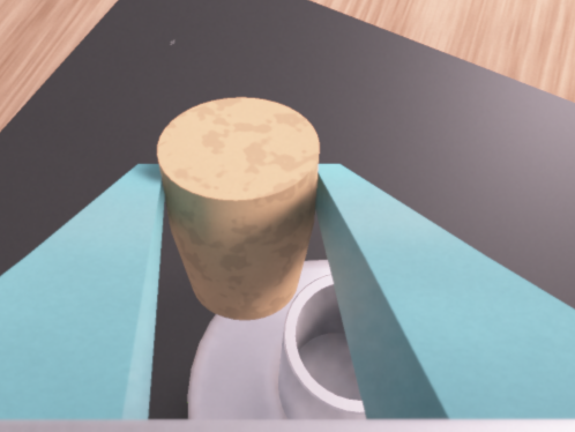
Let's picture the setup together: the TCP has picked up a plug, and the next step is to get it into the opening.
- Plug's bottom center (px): (244, 276)
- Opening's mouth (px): (353, 338)
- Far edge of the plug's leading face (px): (255, 238)
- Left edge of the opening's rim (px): (296, 325)
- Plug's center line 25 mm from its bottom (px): (239, 167)
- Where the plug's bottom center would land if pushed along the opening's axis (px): (243, 359)
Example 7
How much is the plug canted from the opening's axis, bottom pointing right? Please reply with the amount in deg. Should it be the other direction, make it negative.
6
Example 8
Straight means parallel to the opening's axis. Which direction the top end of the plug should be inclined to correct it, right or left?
It should be inclined to the right.
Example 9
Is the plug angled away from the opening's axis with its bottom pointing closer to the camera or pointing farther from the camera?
Closer
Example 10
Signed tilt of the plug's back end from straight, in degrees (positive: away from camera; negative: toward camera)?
+18°
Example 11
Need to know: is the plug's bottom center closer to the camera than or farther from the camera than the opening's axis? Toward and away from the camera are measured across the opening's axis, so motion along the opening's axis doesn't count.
Closer
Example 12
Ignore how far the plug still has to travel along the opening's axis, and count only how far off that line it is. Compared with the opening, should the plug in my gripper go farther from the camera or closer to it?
It should go farther from the camera.
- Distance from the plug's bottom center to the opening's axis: 24.7 mm
